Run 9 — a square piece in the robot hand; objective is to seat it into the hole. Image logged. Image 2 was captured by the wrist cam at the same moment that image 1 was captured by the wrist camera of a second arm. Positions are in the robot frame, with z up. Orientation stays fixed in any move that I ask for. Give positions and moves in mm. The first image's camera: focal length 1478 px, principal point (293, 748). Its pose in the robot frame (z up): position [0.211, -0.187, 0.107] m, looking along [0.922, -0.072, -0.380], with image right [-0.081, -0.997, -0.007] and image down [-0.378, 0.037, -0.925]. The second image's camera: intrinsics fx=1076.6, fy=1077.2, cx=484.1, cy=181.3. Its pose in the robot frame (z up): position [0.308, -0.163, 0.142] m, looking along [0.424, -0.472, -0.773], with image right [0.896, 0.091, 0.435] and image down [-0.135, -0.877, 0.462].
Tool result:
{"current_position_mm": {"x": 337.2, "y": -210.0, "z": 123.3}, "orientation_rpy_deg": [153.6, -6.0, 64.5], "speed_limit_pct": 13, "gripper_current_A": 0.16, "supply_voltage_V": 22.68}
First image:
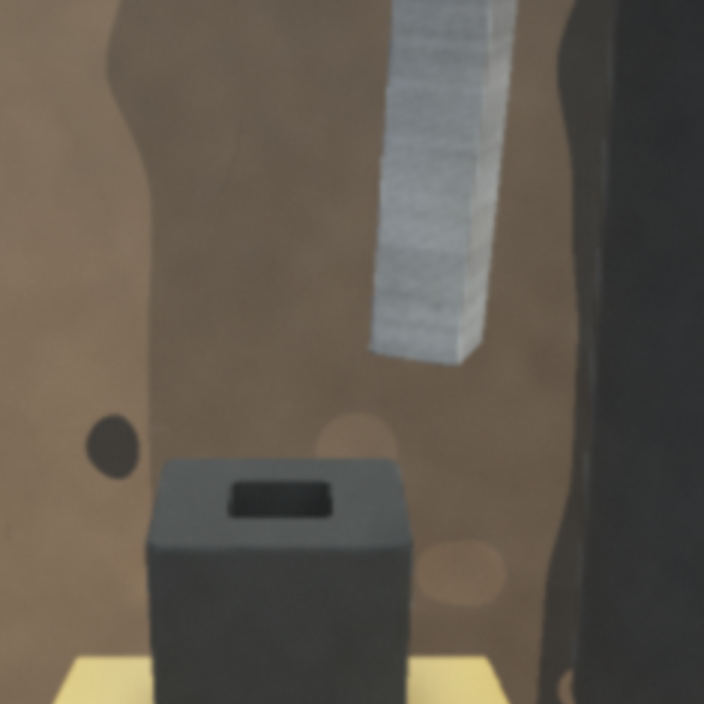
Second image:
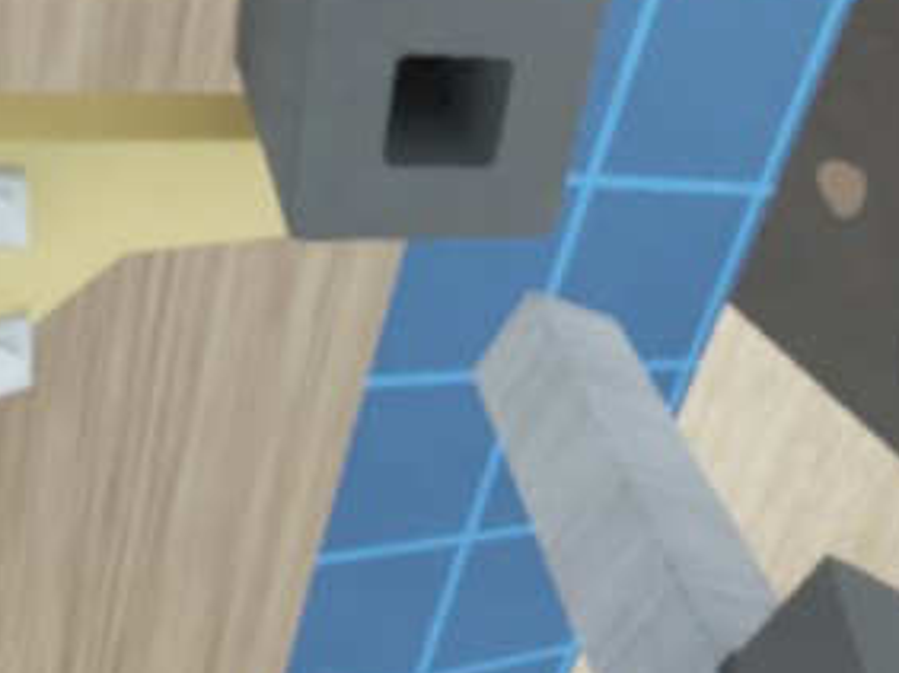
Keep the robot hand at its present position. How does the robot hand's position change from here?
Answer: {"x": 0.0, "y": 0.0, "z": 0.0}
